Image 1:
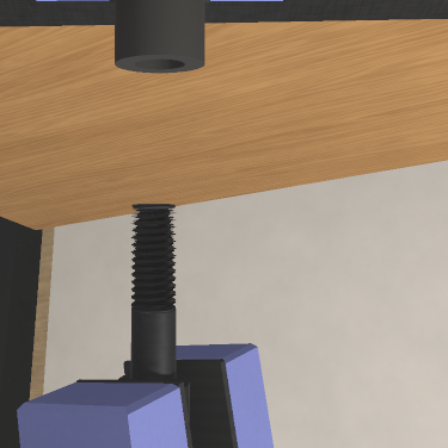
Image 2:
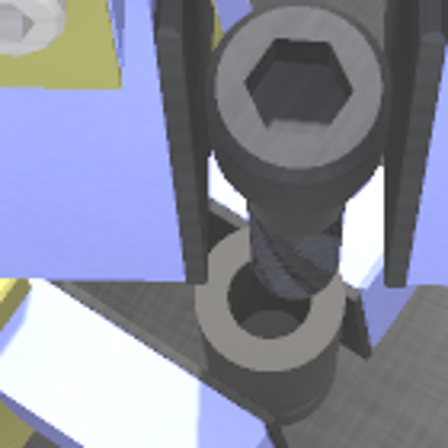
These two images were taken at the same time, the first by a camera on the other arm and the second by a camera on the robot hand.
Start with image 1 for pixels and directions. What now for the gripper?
Shift the held bolt 1 mm right and 4 mm toward the camera. Then push it straight in.
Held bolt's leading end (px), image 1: [153, 204]
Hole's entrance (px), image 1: [159, 64]
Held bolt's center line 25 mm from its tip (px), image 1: [153, 349]
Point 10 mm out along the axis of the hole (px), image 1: [159, 122]
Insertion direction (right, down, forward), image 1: [0.00, -1.00, 0.07]
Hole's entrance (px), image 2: [269, 297]
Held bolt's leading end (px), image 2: [295, 257]
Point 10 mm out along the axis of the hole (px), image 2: [268, 269]
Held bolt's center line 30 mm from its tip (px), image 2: [297, 129]
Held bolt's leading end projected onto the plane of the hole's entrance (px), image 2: [293, 326]
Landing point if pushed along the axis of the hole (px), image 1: [153, 68]
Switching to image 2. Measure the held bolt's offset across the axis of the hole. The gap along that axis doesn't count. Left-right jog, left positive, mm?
2 mm
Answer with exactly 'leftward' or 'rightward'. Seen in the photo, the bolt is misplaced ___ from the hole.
rightward
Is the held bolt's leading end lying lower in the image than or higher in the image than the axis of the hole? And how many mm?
Lower, 3 mm
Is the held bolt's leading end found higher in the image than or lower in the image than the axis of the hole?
Lower
